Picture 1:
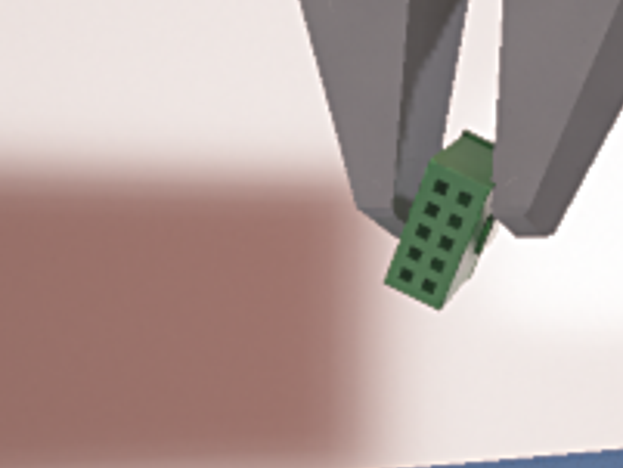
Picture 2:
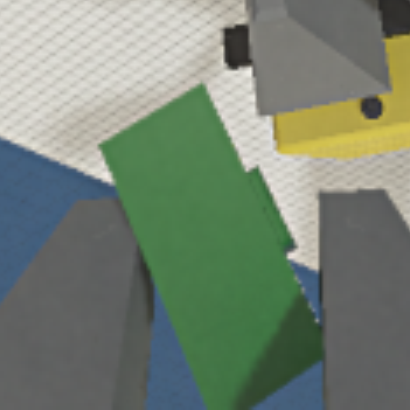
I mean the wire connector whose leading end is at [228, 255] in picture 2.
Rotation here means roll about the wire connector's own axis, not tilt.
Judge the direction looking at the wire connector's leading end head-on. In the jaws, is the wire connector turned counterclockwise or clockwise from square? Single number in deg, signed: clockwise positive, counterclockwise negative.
27.7

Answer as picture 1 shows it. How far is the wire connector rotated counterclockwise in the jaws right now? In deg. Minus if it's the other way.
-27.7
